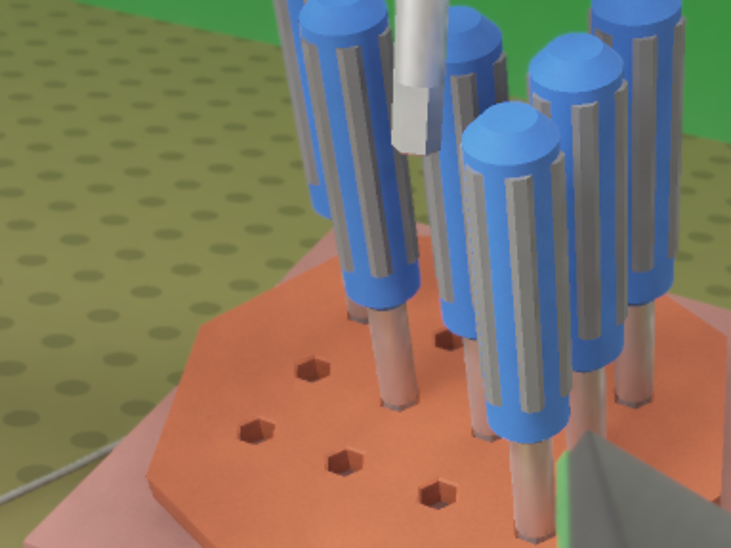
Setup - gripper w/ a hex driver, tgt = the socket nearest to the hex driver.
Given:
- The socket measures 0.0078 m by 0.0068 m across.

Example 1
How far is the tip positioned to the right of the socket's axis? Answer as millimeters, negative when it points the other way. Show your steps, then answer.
Tip at x=415, y=149, socket at x=438, y=493
Gap along the axis ≈ 71.9 mm
Pushed straight in, it lands at x=457, y=500
Its miss has a component of 18.4 px right
Scale that way ≈ 5.37 px/mm
Offset = 18.4 / 5.37 = 3.4 mm
Final answer: 3.4
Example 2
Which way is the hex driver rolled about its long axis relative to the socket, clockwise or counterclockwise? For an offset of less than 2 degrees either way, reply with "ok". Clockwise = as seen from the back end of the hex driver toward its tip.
counterclockwise
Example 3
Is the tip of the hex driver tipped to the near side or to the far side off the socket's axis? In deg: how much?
near side, 13 degrees
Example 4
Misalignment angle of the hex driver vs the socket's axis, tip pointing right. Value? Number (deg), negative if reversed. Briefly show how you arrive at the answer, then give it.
Tip at x=415, y=149
10 mm back along its center line: x=419, y=79
If it were straight, that would be at x=408, y=86
The difference has a component of 11.7 px right
At about 6.95 px/mm, that's 11.7 / 6.95 = 1.7 mm
Its back end leans asin(1.7 / 10) = 10° that way, so its tip points left
Final answer: -10
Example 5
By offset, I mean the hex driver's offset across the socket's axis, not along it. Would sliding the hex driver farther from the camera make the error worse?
No
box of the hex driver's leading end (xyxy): [395, 142, 436, 156]
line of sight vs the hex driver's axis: 71 degrees
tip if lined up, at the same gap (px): x=391, y=142
